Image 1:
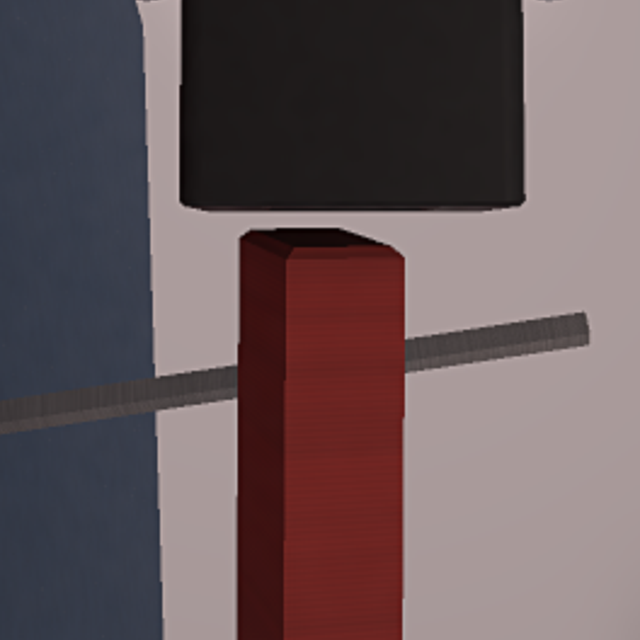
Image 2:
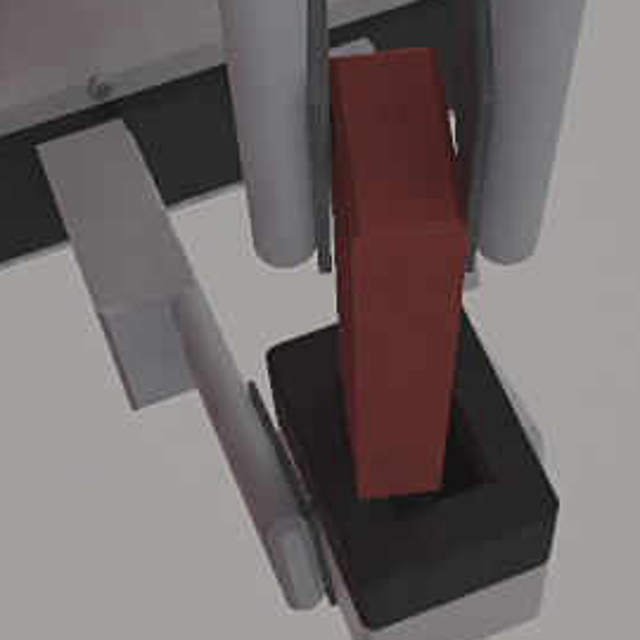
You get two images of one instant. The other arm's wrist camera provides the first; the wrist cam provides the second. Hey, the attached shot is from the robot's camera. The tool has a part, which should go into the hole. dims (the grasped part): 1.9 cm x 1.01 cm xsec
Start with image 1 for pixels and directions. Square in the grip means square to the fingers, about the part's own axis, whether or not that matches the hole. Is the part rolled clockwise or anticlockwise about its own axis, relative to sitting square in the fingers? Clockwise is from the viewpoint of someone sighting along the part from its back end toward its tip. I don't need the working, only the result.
anticlockwise

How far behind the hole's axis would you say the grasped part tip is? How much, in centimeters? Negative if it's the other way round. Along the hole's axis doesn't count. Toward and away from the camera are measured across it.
-0.01

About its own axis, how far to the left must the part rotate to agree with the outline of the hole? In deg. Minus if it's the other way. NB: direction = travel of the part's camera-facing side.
14

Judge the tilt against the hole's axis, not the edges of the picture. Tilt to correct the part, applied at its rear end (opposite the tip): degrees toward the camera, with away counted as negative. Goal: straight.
5°

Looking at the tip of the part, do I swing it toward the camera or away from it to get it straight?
Away

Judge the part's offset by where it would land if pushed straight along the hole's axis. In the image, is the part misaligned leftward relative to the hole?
Yes

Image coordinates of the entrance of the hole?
(348, 209)

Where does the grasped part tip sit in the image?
(317, 236)

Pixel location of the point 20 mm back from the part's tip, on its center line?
(315, 466)

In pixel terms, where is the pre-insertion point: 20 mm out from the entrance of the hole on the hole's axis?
(348, 442)

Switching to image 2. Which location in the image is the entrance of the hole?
(408, 427)

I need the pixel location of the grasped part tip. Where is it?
(388, 425)

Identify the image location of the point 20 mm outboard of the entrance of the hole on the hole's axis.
(407, 351)

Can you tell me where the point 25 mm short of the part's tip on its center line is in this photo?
(390, 345)

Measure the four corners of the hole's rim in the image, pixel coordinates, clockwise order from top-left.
(335, 375), (420, 344), (484, 480), (396, 513)

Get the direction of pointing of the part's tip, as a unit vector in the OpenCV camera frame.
[-0.01, 0.41, 0.91]

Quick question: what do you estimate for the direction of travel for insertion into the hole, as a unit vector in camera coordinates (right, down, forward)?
[0.02, 0.49, 0.87]

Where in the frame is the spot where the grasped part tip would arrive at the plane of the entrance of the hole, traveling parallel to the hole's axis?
(389, 433)

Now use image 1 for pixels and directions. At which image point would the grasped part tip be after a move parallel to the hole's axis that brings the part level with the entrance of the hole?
(317, 209)
